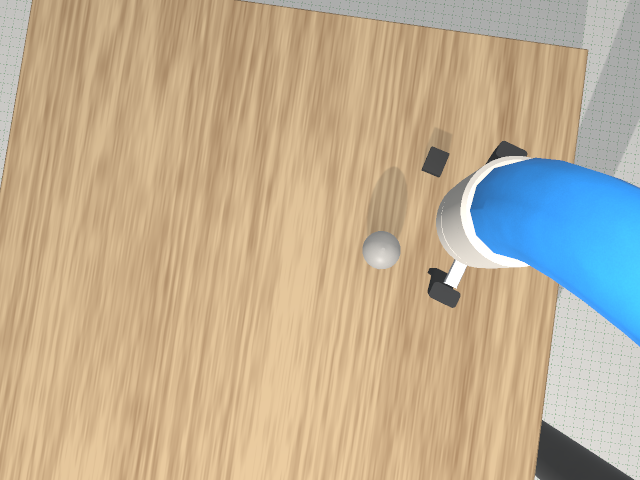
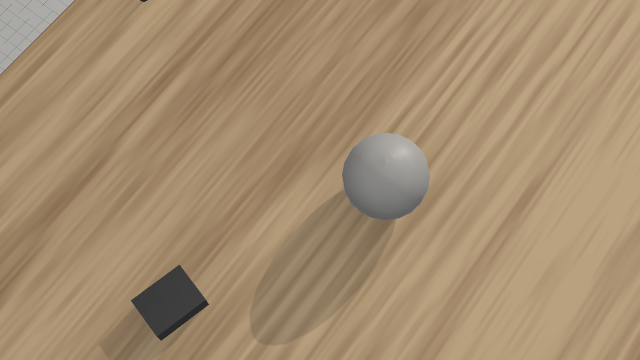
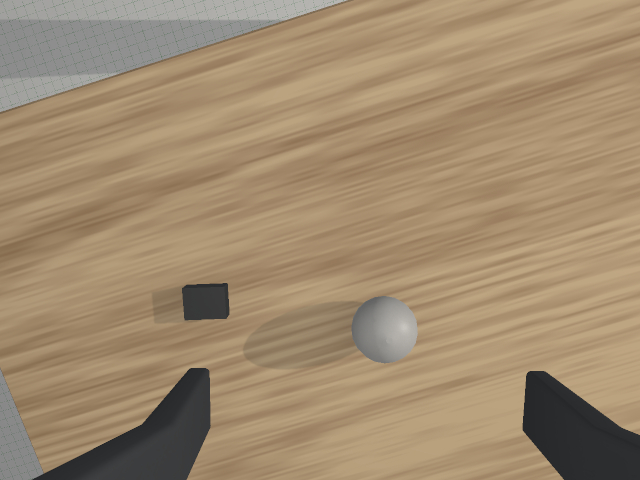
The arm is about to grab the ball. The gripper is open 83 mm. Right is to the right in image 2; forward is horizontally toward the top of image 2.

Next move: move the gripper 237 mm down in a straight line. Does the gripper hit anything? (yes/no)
yes
